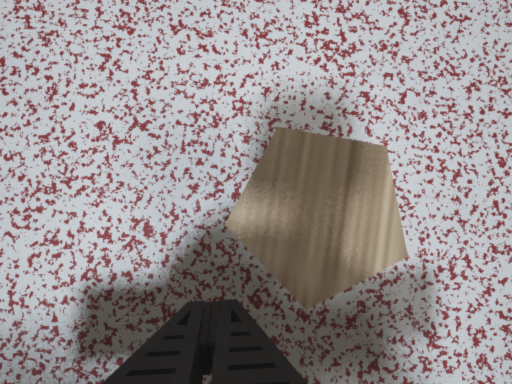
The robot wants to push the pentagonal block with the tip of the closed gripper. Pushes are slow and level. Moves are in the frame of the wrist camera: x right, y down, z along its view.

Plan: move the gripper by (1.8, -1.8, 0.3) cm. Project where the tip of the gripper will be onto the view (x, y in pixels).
(279, 245)

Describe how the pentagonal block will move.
It slides along with almost no turn.

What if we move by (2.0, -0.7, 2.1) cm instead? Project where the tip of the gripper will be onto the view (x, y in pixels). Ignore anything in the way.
(282, 269)

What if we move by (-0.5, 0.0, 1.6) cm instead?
(204, 295)

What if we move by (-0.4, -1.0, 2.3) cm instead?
(211, 258)

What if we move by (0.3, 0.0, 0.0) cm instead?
(225, 313)

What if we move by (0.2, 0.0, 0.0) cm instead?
(220, 314)
